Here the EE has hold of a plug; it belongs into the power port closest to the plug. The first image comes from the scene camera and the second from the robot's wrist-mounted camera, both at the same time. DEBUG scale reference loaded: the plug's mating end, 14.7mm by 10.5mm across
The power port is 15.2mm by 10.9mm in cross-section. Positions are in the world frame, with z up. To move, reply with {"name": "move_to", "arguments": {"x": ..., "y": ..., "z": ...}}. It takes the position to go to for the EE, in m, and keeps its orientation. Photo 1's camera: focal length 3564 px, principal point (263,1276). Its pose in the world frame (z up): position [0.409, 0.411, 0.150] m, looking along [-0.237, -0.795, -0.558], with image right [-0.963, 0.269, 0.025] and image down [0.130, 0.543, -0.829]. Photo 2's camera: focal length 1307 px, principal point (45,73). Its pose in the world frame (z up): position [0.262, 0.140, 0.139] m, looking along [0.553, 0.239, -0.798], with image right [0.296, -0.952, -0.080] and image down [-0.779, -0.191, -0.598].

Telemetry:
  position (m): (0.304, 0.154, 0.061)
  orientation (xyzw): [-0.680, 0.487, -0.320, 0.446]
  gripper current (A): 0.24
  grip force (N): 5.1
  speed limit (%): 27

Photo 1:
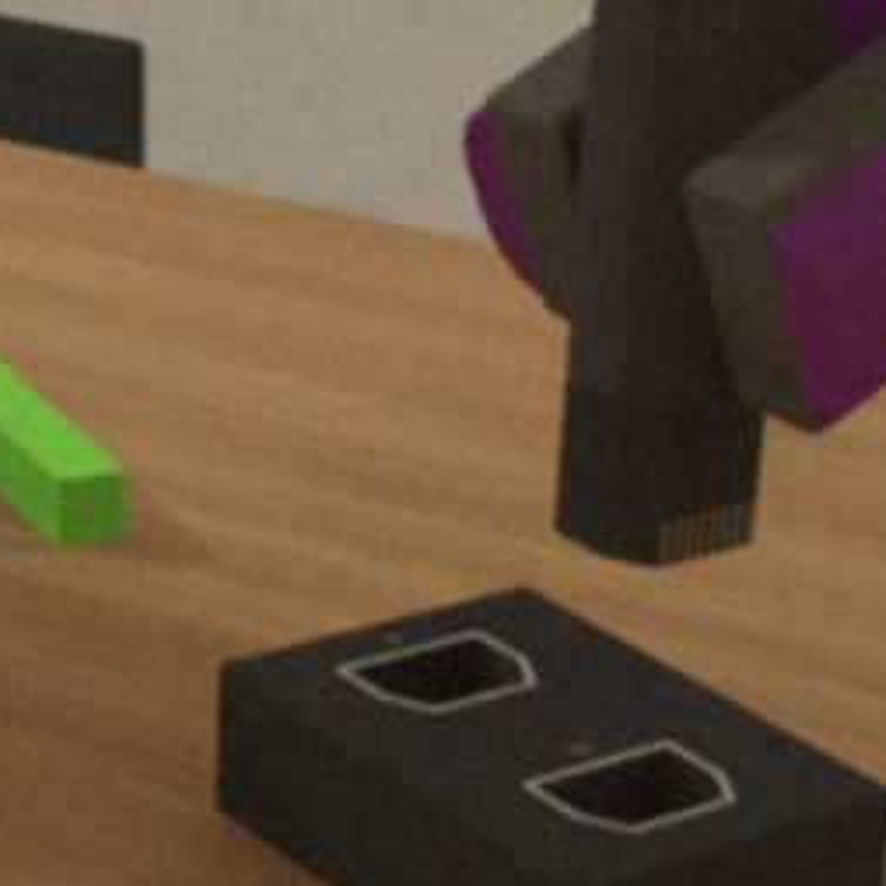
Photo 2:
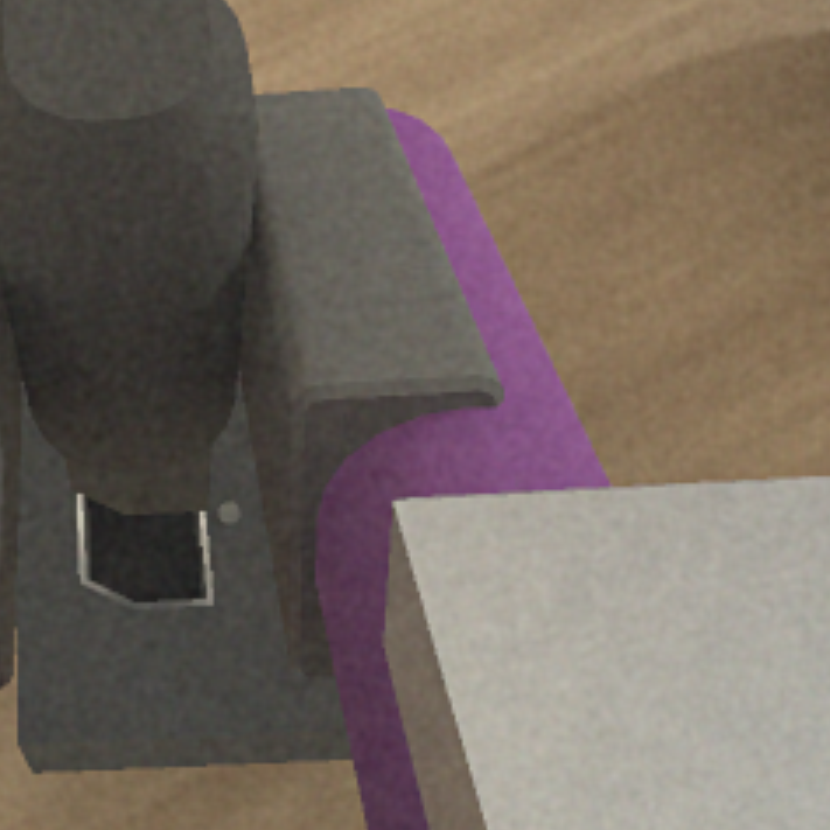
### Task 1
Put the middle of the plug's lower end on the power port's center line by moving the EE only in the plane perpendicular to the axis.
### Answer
{"name": "move_to", "arguments": {"x": 0.304, "y": 0.154, "z": 0.061}}
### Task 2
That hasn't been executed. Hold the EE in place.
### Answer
{"name": "move_to", "arguments": {"x": 0.304, "y": 0.154, "z": 0.061}}
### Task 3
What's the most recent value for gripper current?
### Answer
0.24 A
